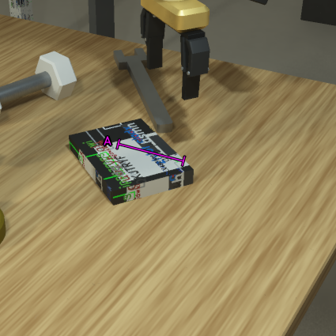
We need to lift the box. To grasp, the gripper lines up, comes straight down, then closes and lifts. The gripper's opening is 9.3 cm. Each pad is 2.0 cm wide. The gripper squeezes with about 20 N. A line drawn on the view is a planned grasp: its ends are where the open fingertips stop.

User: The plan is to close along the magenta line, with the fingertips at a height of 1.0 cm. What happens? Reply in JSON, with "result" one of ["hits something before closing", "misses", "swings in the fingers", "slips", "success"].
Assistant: {"result": "hits something before closing"}
